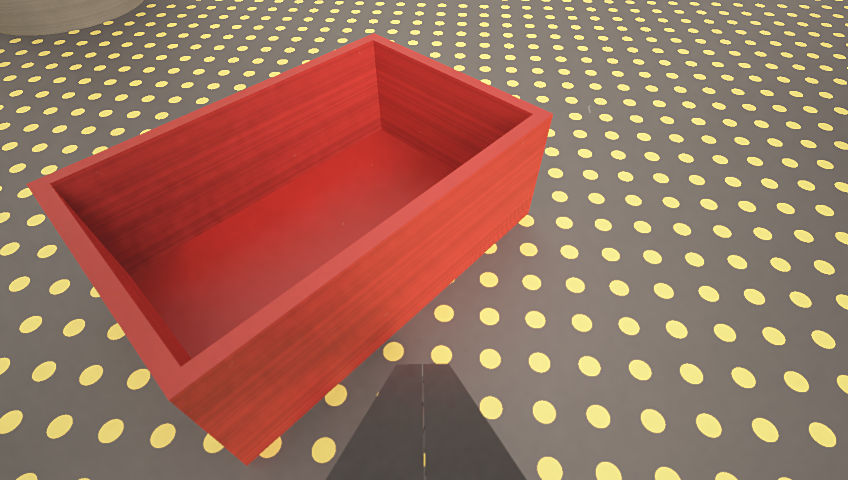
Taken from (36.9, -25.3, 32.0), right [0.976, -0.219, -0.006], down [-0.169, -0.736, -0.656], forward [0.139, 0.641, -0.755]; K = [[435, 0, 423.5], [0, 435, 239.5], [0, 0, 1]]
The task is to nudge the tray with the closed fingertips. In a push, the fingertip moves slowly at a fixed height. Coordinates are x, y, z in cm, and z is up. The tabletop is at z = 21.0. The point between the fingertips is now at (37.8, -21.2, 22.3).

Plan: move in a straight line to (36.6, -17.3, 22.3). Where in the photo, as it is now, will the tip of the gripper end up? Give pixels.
(354, 256)

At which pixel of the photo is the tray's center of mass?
(327, 213)

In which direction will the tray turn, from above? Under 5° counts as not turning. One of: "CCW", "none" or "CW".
none
